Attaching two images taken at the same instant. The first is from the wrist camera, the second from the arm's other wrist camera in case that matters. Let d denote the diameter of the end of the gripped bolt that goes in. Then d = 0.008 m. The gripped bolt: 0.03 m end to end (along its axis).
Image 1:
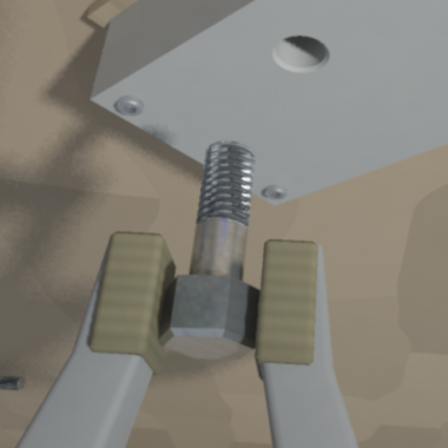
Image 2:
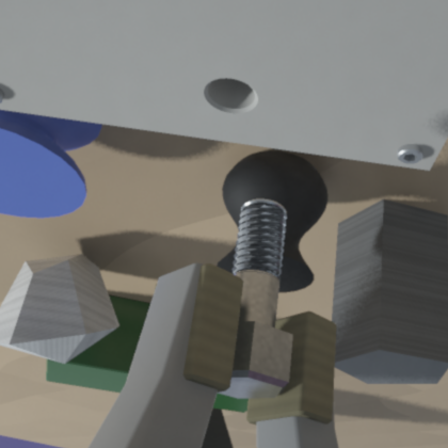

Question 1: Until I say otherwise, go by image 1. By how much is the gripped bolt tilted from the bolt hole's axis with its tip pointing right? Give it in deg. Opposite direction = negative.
0

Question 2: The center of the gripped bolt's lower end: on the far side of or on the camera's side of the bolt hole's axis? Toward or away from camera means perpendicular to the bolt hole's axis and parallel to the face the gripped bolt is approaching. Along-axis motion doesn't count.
far side

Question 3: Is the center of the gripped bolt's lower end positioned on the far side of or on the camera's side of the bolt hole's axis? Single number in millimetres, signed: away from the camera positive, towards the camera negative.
2.4

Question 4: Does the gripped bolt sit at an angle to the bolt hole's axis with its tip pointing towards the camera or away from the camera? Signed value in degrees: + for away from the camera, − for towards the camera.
-1

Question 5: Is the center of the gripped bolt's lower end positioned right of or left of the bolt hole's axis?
left

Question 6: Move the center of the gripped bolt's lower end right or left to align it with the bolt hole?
right
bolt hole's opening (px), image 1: [300, 54]
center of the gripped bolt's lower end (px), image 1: [230, 152]
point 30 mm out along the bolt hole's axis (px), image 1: [289, 215]
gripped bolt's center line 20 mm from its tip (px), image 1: [216, 274]
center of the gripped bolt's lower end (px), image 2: [264, 210]
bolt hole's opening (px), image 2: [230, 96]
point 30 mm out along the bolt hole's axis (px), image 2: [203, 248]
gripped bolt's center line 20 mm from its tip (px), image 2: [250, 320]
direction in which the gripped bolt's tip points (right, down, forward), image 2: [0.07, -0.86, 0.50]
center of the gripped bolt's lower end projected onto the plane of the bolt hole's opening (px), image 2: [275, 121]
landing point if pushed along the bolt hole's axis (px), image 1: [242, 58]

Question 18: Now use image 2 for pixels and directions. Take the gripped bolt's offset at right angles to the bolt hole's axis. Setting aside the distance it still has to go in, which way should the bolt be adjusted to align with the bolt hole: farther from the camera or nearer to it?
Nearer

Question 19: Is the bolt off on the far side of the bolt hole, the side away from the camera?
Yes
